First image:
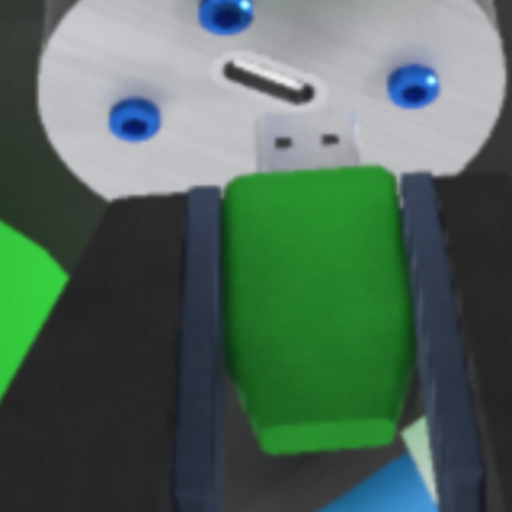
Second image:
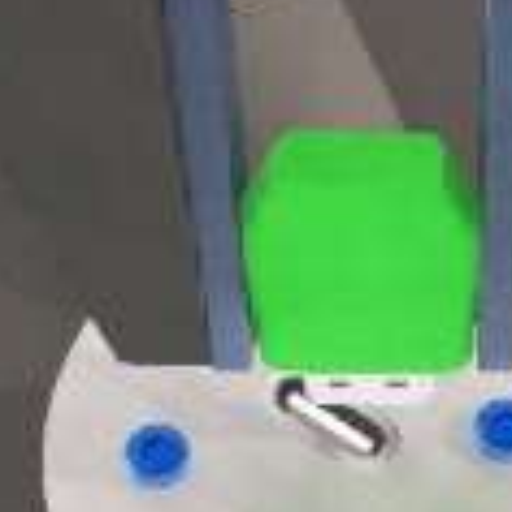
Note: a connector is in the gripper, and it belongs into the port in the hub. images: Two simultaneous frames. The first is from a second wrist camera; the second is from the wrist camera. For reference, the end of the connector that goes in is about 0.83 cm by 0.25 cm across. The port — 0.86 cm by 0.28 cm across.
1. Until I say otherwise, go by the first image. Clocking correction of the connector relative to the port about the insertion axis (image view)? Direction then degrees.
CW 35 deg
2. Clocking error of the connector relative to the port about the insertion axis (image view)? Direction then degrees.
CCW 35 deg
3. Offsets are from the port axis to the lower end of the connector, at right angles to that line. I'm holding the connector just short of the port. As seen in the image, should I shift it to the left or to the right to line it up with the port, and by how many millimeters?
To the left, 2.8 mm
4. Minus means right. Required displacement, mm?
2.8 mm
